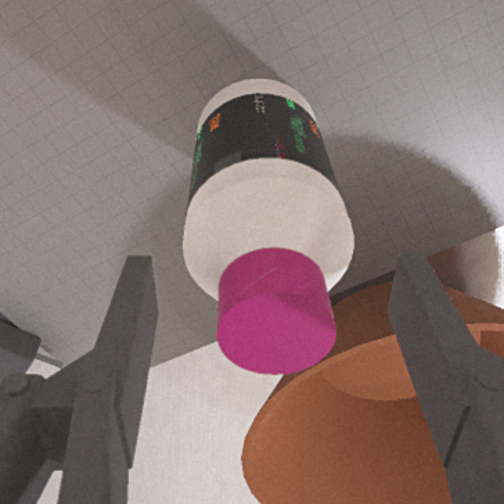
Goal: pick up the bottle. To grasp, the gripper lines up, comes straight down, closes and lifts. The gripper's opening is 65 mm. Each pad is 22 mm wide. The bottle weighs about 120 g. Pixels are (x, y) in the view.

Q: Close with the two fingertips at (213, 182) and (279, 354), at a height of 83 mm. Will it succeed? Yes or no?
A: Yes
